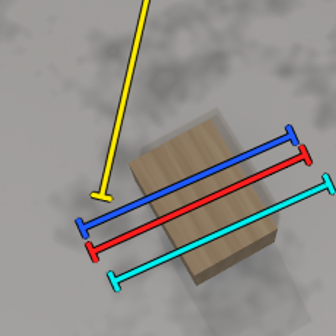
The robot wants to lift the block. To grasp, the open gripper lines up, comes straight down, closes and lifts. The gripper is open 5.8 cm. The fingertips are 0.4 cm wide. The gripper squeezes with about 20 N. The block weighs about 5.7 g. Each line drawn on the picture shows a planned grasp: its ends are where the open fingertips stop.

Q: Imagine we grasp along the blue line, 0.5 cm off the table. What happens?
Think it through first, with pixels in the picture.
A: Open fingertips: [82, 228] and [292, 135]
Way in: clear.
The fingers overlap it by 0.8 cm from their tips.
Width at the pads: 2.3 cm
Once gripped, the pads press on it about 5° from head-on.
Weight: about 5.7 g
Center of mass: [203, 203], 0.7 cm horizontally from the middle of where it's gripped
The pads can hold that.
Answer: It's held firmly, and lifts cleanly.
